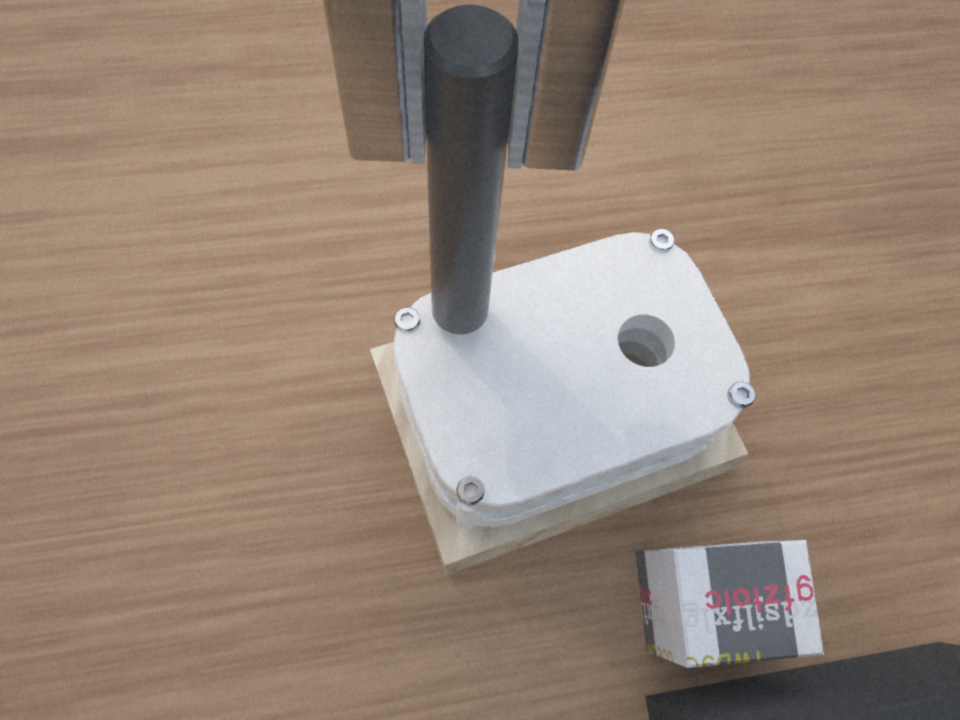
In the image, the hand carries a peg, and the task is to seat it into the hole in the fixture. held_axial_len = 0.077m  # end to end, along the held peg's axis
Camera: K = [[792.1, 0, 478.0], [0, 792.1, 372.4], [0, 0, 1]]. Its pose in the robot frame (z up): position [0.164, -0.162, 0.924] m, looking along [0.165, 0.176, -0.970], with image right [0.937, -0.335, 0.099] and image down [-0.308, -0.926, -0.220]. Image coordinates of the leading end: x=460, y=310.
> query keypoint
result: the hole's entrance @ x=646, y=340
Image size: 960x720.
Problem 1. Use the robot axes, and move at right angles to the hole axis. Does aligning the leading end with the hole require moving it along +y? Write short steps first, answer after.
Move right ≈ 41.0 mm, along [0.80, -0.60, 0.10]
Move to the far side ≈ 7.2 mm, along [0.61, 0.78, -0.14]
y: 41.0 × -0.6 + 7.2 × 0.78 = -19.0 mm
Answer: No
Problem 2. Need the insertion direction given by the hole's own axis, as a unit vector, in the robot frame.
[0.00, -0.17, -0.99]
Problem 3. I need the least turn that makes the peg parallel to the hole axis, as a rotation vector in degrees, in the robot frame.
[1, 0, 0]
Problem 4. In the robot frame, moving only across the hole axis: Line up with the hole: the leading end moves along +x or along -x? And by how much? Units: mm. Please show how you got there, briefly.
Move right ≈ 41.0 mm, along [0.80, -0.60, 0.10]
Move to the far side ≈ 7.2 mm, along [0.61, 0.78, -0.14]
x: 41.0 × 0.8 + 7.2 × 0.61 = 37.2 mm
Answer: +x, 37.2 mm
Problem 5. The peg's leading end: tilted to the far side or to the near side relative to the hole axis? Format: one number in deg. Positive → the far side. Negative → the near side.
-1
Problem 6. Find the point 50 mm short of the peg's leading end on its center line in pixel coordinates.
x=466, y=166
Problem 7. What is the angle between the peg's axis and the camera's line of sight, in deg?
27°
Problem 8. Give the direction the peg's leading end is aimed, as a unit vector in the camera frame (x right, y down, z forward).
[-0.04, 0.39, 0.92]
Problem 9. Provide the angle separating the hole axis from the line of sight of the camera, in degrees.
28°
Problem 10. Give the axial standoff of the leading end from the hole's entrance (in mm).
3.0 mm
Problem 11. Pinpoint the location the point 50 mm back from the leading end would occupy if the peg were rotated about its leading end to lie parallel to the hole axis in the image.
x=465, y=170
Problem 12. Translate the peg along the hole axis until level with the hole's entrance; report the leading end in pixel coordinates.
x=459, y=316
